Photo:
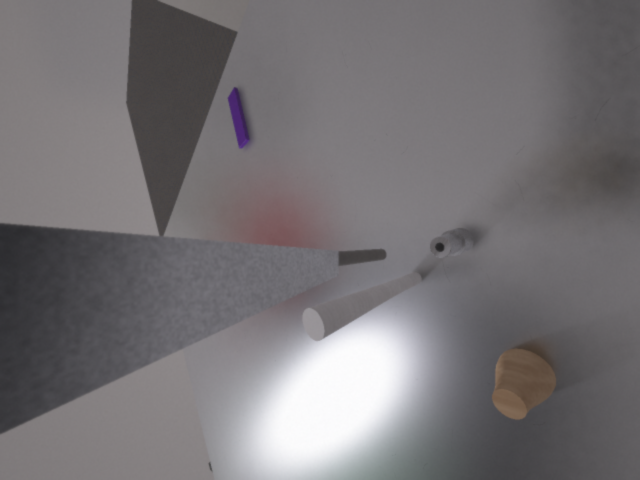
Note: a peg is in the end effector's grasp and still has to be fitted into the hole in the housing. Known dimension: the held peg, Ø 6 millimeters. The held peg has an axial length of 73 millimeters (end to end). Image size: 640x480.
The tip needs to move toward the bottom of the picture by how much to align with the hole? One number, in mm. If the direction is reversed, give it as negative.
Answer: +6.4
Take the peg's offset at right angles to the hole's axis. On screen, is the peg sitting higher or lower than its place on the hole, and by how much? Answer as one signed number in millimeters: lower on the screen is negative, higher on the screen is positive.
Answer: +6.4 mm
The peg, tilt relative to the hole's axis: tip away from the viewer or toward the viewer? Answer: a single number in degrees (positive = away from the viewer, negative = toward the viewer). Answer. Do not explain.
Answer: +13
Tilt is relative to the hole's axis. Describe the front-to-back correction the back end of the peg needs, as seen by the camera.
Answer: Leaning away from the camera
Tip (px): [381, 254]
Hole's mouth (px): [439, 247]
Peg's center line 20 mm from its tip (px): [362, 256]
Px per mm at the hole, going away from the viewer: 1.4
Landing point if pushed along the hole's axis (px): [438, 237]
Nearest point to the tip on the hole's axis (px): [383, 266]
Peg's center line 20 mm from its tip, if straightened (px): [355, 261]
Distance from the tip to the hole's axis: 6.6 mm
